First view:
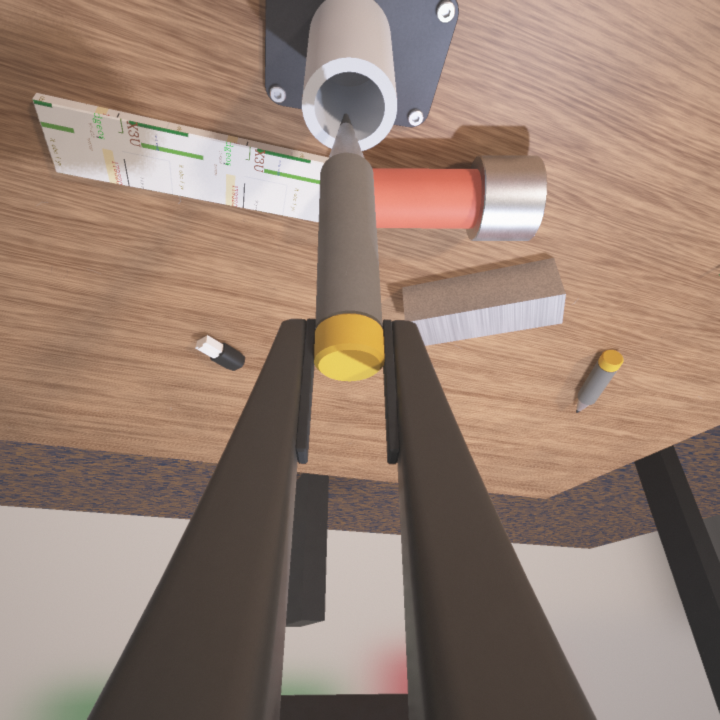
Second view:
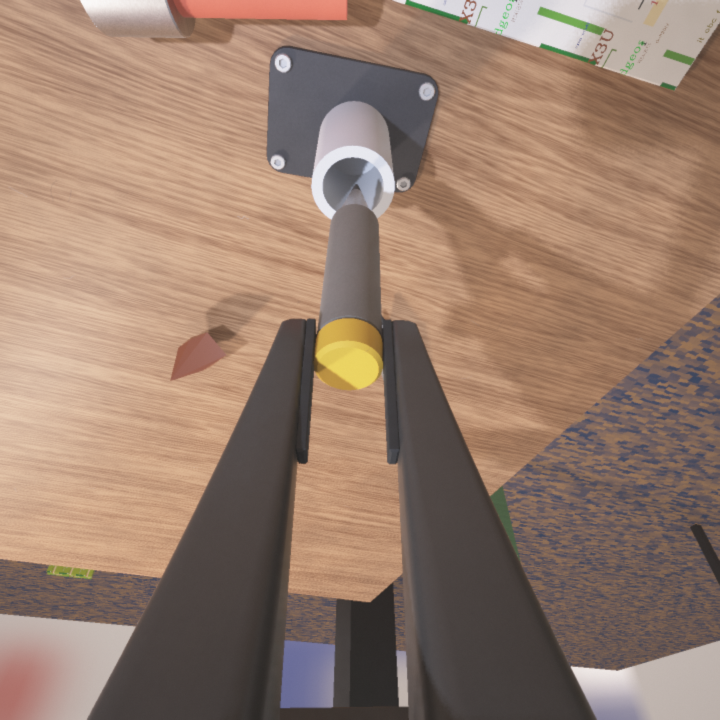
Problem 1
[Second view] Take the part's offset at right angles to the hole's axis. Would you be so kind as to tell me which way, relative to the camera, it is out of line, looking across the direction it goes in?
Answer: Toward the camera

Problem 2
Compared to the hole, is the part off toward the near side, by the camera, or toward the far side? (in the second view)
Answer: Toward the near side, 1 mm.

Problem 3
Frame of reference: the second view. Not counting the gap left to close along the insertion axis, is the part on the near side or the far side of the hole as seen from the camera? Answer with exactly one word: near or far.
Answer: near

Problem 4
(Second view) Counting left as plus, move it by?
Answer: 1 mm

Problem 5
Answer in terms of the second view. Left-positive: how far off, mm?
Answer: -1 mm

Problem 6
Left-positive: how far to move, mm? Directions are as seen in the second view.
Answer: 1 mm
